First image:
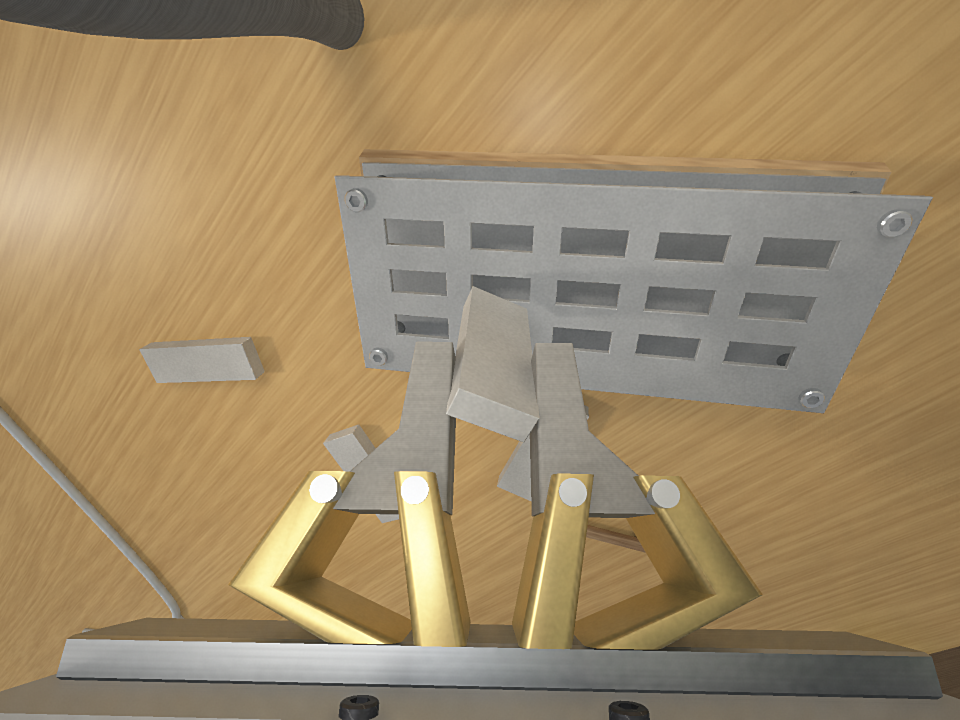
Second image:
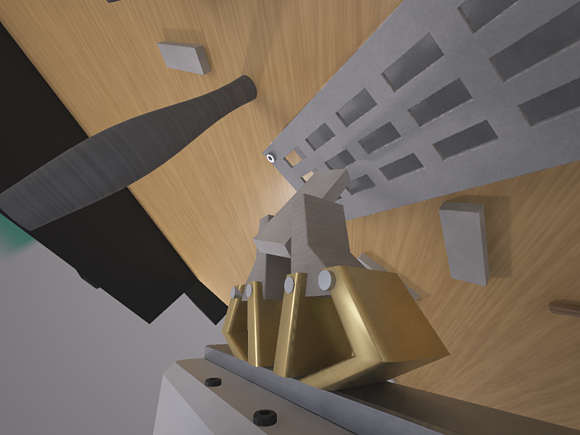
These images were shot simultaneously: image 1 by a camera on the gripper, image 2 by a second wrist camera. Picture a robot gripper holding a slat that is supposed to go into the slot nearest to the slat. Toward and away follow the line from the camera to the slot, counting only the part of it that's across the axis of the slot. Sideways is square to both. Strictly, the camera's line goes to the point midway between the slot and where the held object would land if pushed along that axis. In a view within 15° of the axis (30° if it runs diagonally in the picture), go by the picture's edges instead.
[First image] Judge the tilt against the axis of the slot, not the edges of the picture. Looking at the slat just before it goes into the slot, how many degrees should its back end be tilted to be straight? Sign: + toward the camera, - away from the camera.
-4.0°

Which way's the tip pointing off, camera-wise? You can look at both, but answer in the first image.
Away from the camera.

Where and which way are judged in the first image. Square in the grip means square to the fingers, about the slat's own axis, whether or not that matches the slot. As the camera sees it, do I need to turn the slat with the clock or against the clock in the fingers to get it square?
against

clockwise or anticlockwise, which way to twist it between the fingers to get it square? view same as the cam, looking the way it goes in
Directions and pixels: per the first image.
anticlockwise

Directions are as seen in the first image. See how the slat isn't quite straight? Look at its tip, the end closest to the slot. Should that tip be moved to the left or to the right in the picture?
Right

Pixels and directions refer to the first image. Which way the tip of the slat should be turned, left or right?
It should be turned to the right.

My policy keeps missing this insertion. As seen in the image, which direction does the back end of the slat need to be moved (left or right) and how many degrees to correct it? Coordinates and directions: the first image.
Left, 7.1 degrees

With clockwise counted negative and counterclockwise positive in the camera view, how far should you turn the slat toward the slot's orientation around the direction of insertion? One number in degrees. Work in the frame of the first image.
+23.4°

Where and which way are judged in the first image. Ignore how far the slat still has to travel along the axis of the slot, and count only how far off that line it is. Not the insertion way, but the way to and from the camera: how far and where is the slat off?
1.9 mm too far from the camera

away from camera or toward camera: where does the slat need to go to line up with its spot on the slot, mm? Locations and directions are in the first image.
toward camera, 1.9 mm
